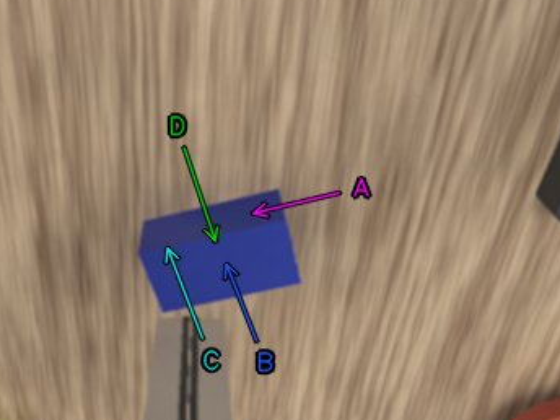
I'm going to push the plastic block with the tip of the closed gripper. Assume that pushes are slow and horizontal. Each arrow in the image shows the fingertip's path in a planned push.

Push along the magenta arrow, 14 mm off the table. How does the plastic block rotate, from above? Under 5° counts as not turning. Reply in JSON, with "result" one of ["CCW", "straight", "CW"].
{"result": "CCW"}
